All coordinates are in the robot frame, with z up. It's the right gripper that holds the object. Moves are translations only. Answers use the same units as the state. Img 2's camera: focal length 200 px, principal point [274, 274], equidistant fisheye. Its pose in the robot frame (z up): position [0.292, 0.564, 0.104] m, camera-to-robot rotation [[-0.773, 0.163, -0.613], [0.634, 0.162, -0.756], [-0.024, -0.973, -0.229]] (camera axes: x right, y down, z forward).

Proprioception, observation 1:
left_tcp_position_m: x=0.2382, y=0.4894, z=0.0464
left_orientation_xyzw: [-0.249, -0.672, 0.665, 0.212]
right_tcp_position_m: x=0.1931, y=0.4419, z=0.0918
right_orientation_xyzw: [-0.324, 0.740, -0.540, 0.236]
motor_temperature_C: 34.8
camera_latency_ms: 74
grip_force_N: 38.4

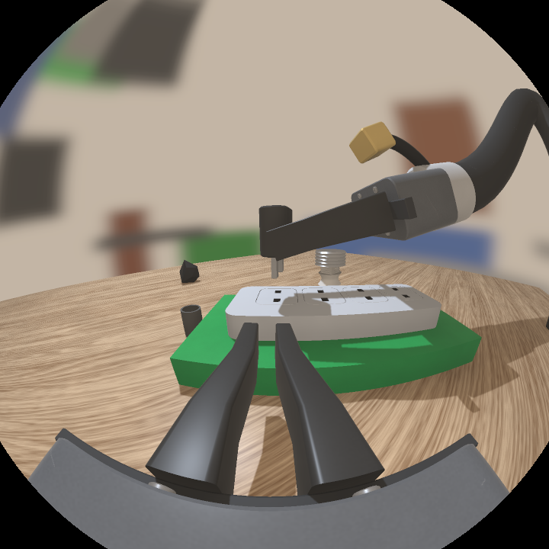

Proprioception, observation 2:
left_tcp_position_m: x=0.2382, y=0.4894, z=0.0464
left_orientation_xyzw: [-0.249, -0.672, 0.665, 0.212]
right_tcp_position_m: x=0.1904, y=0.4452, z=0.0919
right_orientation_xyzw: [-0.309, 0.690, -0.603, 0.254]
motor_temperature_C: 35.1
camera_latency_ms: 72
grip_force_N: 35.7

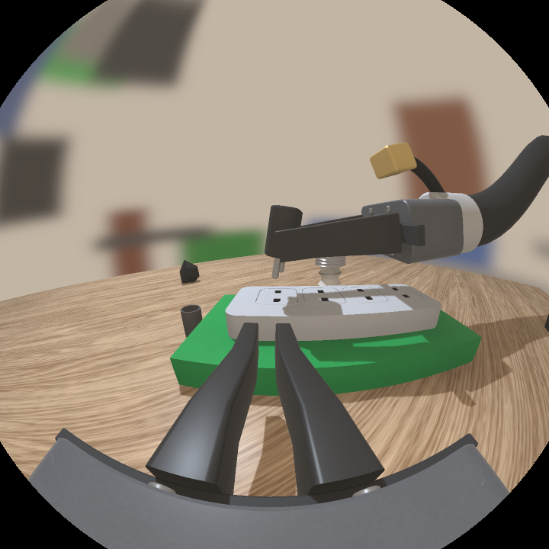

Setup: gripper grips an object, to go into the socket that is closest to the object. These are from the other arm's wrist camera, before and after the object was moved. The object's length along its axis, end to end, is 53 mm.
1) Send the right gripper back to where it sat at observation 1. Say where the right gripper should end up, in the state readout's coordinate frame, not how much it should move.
x=0.1931, y=0.4419, z=0.0918
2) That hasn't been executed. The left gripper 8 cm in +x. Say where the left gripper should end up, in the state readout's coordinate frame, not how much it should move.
x=0.3182, y=0.4894, z=0.0464
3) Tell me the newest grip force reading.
35.7 N
